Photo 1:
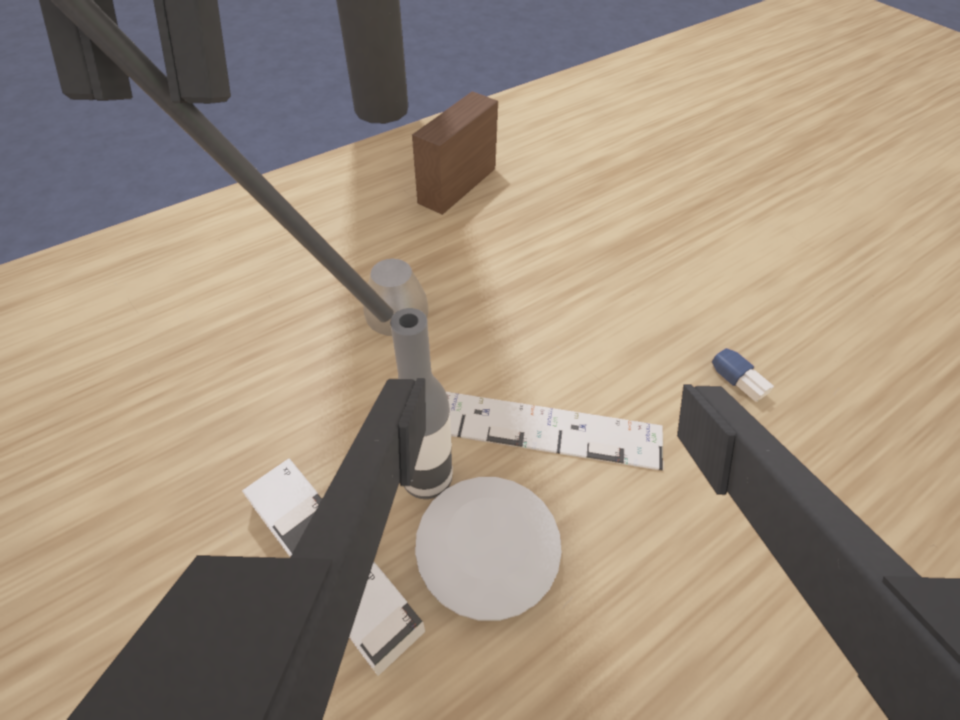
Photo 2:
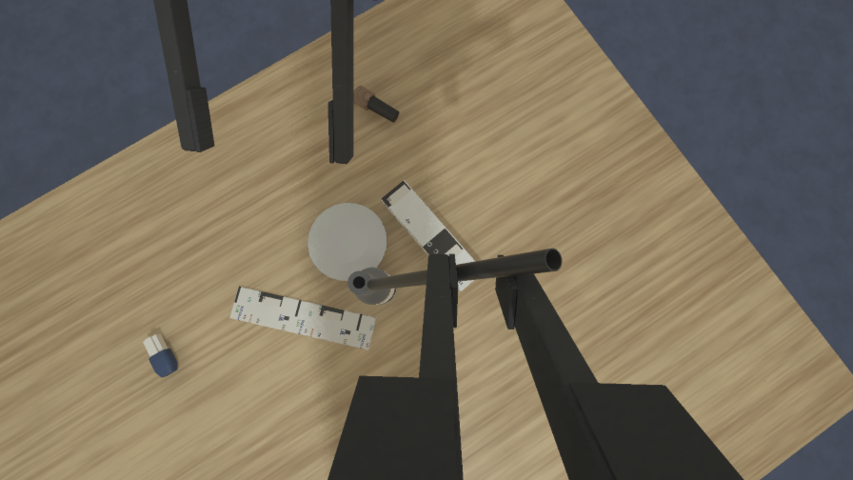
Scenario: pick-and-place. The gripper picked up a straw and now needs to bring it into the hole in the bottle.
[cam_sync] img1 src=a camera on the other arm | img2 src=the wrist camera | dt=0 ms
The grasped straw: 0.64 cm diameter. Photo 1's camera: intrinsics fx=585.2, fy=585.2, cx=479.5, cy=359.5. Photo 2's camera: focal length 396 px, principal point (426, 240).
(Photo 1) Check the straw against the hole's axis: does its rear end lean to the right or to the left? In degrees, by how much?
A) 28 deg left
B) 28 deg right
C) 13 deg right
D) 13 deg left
A
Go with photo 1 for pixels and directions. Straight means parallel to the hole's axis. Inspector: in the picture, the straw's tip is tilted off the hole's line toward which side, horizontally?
Right
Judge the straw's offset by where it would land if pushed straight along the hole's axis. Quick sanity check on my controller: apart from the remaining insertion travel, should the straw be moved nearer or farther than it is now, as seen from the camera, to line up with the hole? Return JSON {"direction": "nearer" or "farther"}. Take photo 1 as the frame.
{"direction": "nearer"}
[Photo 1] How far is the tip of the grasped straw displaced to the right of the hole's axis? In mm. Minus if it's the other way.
-7.6
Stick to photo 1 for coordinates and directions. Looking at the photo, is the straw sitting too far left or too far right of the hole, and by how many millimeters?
Too far left, 7.6 mm
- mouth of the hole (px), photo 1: (408, 320)
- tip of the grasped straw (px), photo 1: (386, 315)
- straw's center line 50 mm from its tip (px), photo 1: (289, 218)
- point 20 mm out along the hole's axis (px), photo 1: (403, 280)
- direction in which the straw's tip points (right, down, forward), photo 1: [0.46, 0.52, 0.72]
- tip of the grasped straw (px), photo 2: (372, 284)
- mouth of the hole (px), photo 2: (359, 282)
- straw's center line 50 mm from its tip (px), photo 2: (411, 279)
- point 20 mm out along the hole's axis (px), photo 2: (352, 280)
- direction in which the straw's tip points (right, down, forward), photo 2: [-0.48, 0.15, 0.87]
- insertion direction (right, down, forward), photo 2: [0.00, 0.15, 0.99]
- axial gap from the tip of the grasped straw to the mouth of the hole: 1.7 mm
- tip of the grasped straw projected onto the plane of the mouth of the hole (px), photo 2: (372, 284)
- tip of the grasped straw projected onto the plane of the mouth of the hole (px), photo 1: (386, 318)
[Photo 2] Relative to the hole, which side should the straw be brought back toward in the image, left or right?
Left
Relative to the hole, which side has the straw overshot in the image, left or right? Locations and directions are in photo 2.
Right
